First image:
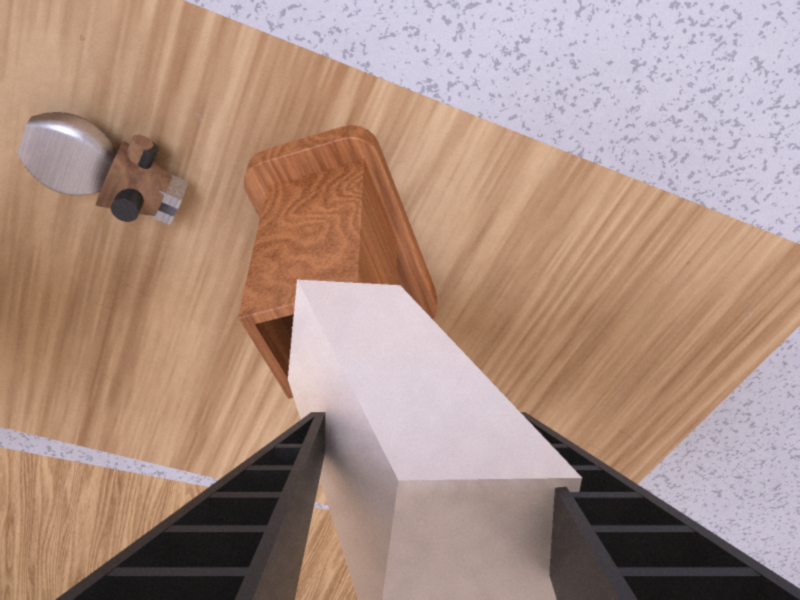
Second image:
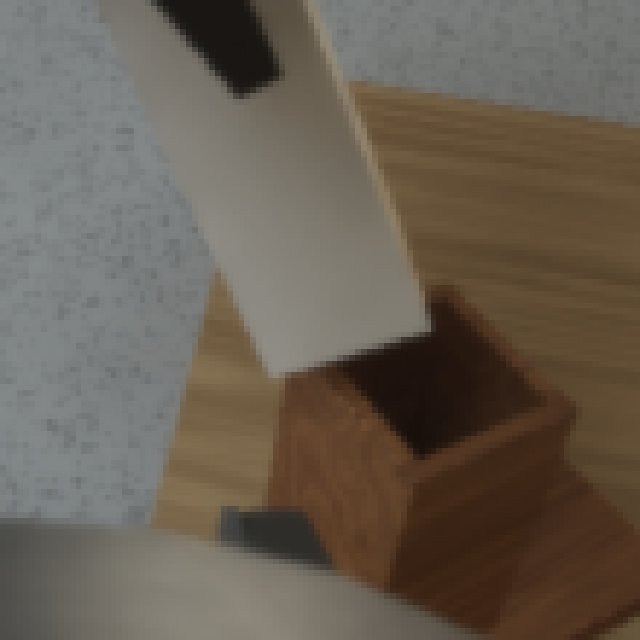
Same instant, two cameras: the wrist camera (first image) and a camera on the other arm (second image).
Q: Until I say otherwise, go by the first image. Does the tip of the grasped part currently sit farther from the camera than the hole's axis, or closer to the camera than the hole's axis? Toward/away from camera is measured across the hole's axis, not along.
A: closer

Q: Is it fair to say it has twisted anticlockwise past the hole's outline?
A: No

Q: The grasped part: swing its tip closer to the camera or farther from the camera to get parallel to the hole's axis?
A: closer

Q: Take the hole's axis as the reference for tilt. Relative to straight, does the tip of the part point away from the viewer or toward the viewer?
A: away

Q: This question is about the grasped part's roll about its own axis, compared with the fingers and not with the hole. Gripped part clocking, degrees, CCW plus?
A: -7°

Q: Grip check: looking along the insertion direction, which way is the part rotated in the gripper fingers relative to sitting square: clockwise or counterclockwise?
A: Clockwise

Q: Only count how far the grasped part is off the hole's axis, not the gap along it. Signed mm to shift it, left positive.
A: 7.2 mm

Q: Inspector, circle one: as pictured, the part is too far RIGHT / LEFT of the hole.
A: Right

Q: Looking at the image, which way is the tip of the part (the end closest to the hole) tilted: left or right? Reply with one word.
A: left

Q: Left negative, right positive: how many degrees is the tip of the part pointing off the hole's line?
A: -11°
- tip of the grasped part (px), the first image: [344, 332]
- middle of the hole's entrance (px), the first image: [320, 347]
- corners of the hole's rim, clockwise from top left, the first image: [254, 324], [349, 299], [383, 369], [294, 389]
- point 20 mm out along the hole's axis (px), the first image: [316, 390]
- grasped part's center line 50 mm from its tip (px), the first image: [380, 395]
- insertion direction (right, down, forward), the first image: [-0.01, -0.65, 0.76]
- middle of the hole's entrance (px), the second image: [432, 373]
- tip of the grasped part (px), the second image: [341, 306]
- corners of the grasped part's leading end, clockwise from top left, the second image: [261, 286], [406, 239], [431, 330], [270, 379]
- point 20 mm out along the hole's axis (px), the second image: [451, 304]
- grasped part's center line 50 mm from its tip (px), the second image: [255, 102]
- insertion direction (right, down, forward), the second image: [-0.03, 0.77, 0.63]
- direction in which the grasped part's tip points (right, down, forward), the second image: [0.40, 0.81, 0.44]
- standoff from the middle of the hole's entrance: 12.7 mm
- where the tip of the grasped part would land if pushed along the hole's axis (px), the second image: [332, 349]
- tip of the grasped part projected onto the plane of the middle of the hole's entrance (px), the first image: [345, 305]

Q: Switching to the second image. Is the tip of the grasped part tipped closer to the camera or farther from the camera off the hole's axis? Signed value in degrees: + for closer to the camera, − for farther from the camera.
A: +2

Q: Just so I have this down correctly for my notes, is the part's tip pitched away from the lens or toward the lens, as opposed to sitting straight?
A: Toward
